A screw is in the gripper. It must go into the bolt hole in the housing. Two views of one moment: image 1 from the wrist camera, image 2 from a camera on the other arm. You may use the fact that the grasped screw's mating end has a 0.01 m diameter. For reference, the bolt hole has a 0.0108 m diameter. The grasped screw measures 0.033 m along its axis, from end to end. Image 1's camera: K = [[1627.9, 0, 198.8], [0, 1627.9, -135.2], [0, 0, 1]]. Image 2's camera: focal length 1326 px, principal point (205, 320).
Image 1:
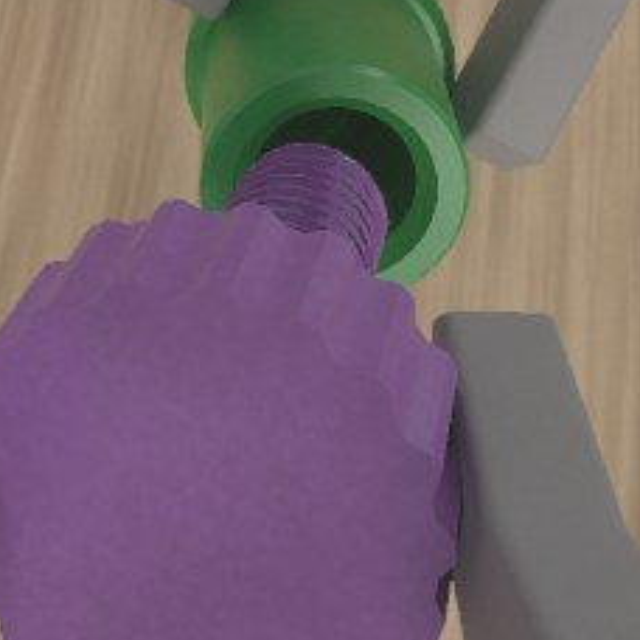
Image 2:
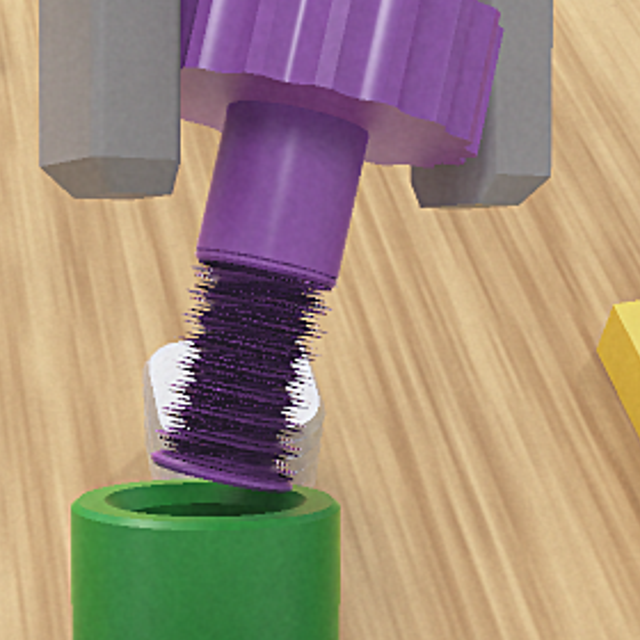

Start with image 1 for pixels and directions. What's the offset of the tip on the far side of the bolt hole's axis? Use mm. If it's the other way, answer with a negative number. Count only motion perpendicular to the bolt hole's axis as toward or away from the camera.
0.6
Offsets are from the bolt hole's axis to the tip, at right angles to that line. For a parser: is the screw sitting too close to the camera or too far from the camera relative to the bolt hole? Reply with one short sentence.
It is too far from the camera.
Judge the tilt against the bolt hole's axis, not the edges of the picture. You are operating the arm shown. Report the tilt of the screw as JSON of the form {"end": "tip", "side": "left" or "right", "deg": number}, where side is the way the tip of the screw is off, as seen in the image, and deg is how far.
{"end": "tip", "side": "right", "deg": 12}
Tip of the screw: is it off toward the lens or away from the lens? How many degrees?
Away from the lens, 4°
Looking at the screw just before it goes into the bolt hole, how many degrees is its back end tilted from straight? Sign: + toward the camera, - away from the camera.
+4°
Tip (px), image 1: (311, 211)
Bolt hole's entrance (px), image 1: (335, 191)
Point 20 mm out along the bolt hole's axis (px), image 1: (358, 372)
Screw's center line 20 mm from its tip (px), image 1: (246, 376)
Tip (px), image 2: (220, 477)
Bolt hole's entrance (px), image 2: (205, 498)
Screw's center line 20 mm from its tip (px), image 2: (284, 184)
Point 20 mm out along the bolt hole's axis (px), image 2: (205, 191)
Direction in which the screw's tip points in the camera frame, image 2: [-0.21, 0.98, -0.03]
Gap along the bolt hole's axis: 1.2 mm
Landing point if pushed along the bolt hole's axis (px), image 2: (220, 494)
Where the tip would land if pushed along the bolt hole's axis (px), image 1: (310, 202)
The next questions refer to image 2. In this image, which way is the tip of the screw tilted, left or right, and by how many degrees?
Left, 12 degrees
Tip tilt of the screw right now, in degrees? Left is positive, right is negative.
+12°
